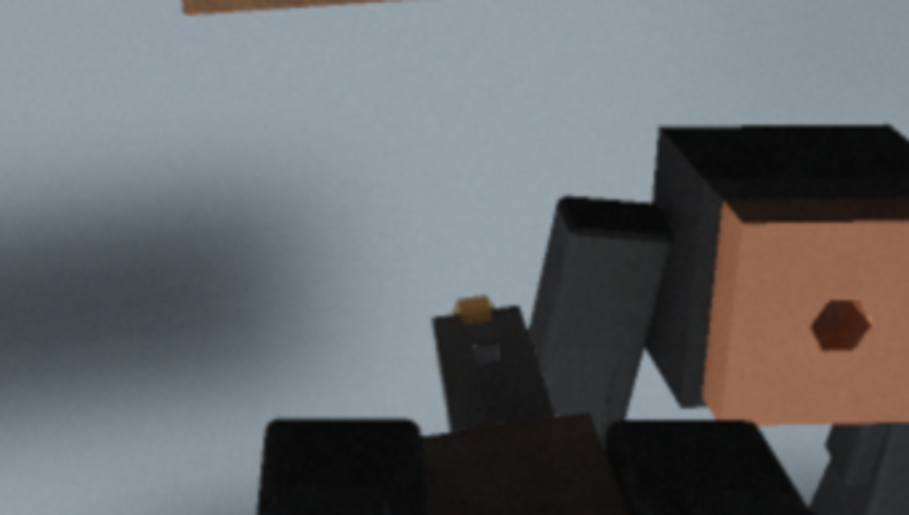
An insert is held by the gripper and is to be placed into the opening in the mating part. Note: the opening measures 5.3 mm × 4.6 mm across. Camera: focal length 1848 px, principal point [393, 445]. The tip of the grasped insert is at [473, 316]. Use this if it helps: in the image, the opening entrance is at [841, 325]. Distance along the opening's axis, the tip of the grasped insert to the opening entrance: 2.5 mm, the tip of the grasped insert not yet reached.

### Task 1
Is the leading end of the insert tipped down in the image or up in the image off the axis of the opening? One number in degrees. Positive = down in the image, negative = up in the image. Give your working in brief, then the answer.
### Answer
Leading end at [473, 316]
30 mm back along its center line: [507, 452]
If it were straight, that would be at [543, 488]
The difference has a component of 36.6 px up in the image
At about 13.86 px/mm, that's 36.6 / 13.86 = 2.6 mm
Its back end leans asin(2.6 / 30) = 5° that way, so its leading end points down in the image
Answer: 5

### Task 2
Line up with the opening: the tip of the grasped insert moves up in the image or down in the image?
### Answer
down

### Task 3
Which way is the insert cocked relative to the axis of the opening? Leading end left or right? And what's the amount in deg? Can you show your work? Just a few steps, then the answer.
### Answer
Leading end at [473, 316]
30 mm back along its center line: [507, 452]
If it were straight, that would be at [543, 488]
The difference has a component of 36.6 px left
At about 15.35 px/mm, that's 36.6 / 15.35 = 2.4 mm
Its back end leans asin(2.4 / 30) = 5° that way, so its leading end points right
Answer: right, 5 degrees

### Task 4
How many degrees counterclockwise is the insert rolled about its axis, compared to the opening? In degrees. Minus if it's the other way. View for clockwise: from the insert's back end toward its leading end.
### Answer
9

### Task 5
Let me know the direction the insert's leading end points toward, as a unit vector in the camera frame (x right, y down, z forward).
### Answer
[-0.03, -0.36, 0.93]

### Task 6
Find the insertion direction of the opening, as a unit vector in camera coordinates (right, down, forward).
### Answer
[-0.11, -0.44, 0.89]

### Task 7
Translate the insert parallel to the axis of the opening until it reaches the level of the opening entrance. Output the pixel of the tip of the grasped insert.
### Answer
[469, 304]
